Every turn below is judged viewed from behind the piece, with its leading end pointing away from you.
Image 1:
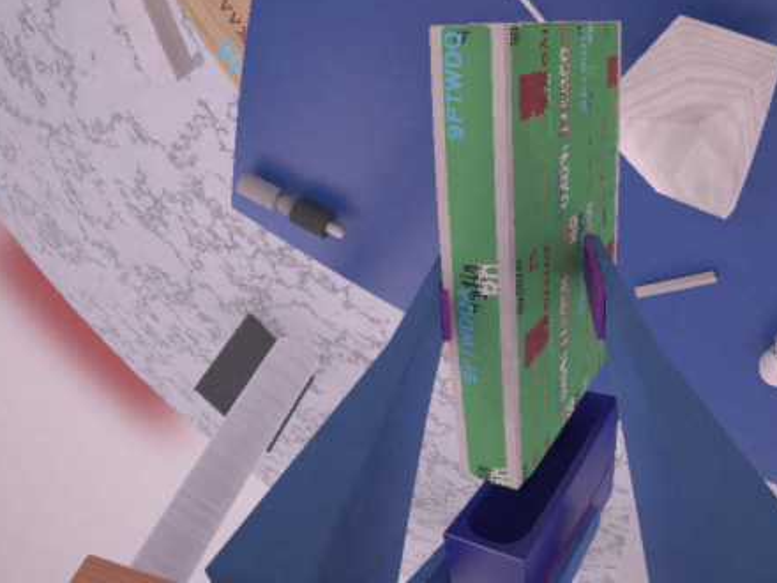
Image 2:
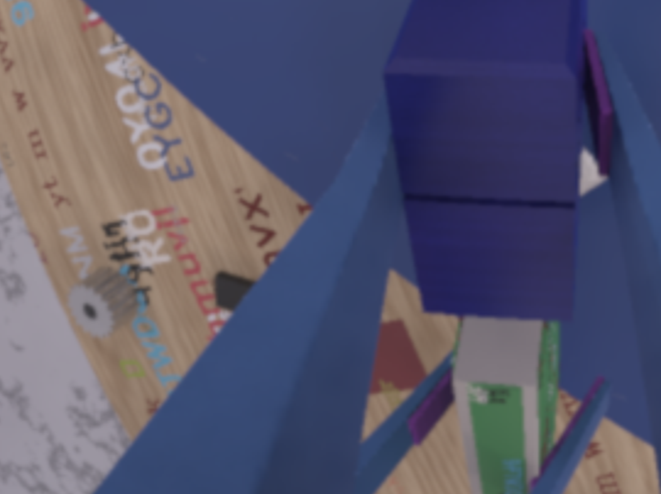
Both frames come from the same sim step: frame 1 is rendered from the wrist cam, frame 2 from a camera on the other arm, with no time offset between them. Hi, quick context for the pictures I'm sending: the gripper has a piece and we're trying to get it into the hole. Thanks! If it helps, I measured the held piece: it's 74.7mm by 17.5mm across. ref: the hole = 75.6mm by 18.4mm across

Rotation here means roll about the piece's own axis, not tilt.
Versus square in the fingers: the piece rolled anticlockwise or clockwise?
clockwise
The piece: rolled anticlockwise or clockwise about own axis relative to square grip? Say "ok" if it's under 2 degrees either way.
clockwise
